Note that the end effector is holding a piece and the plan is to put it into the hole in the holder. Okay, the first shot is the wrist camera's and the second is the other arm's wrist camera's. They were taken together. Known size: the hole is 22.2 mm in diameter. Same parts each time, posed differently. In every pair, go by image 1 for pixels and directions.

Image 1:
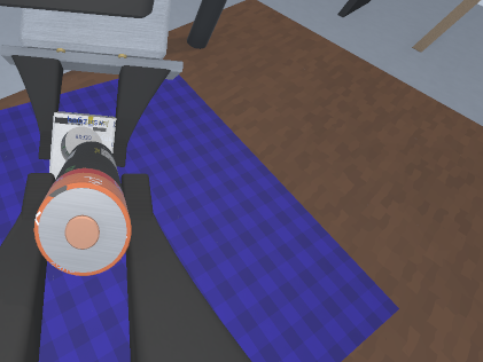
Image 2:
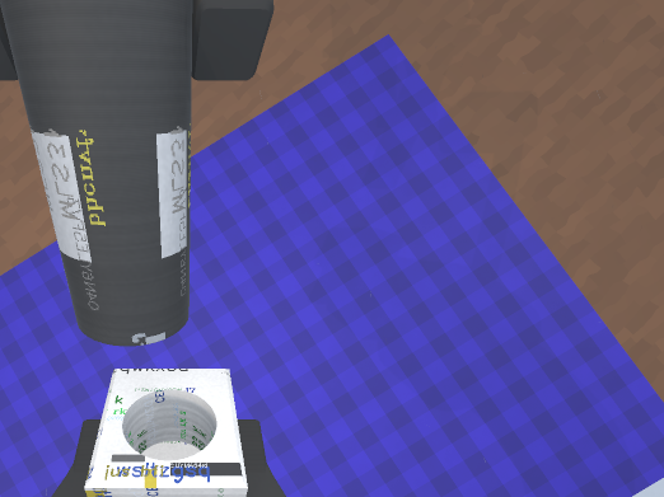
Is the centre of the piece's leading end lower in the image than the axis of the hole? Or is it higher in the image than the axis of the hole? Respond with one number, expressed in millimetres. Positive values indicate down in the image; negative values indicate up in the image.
3.6
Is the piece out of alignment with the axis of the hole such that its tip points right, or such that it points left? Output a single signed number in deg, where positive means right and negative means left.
0
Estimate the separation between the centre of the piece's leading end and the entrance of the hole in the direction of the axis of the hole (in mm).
26.6 mm

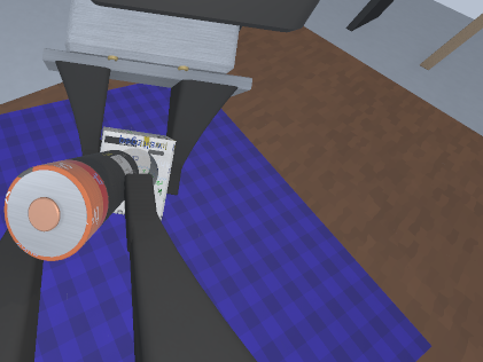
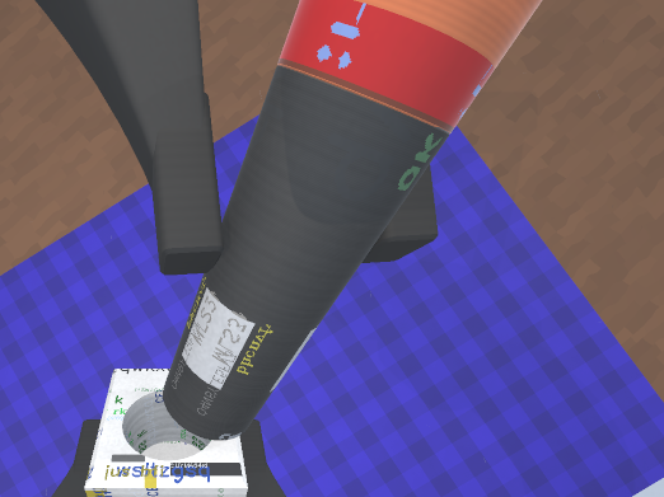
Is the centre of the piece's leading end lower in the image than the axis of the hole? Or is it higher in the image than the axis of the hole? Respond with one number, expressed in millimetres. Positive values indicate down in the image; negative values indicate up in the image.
-0.6
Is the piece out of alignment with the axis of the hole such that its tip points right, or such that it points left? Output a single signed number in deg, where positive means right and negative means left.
15
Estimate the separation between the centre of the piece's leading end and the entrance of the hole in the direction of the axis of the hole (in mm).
5.7 mm

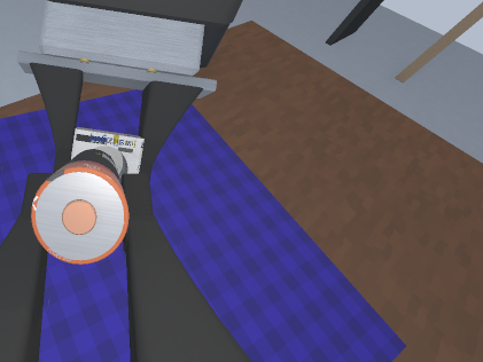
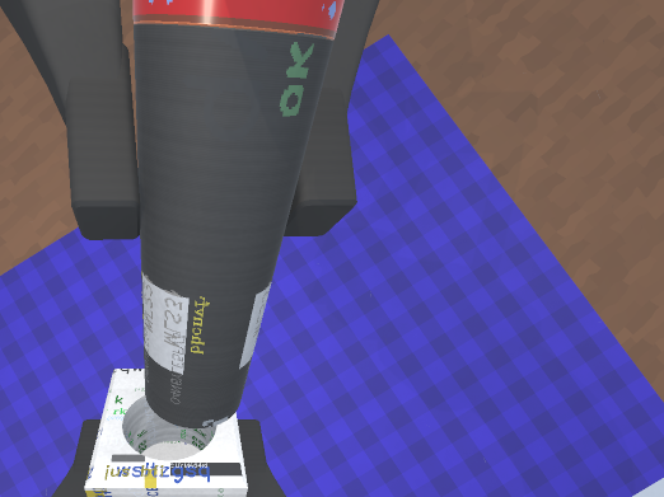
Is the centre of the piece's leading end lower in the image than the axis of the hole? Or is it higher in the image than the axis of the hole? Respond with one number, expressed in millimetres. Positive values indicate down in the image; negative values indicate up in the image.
-0.1
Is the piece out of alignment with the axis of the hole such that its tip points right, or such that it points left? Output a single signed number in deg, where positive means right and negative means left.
3
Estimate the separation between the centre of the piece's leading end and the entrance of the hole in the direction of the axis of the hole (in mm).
9.0 mm
